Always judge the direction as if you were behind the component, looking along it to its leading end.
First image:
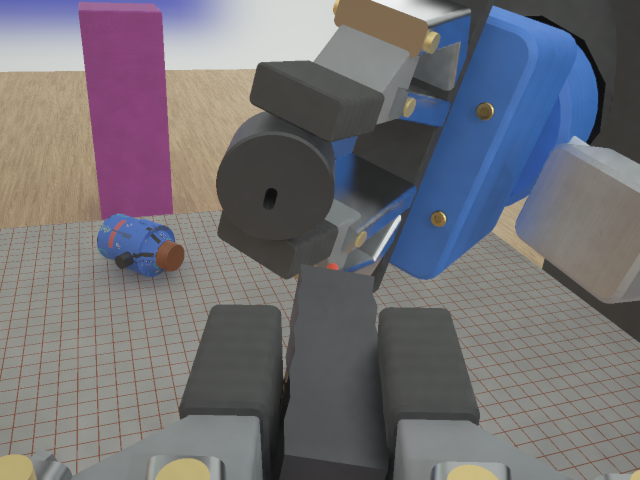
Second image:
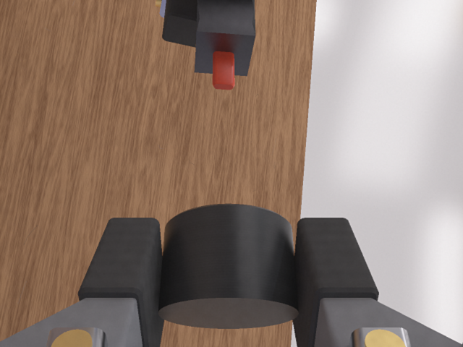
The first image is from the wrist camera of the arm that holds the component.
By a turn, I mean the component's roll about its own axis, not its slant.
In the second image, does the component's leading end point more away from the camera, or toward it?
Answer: toward

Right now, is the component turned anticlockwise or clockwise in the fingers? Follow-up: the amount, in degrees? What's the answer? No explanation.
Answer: clockwise, 10°
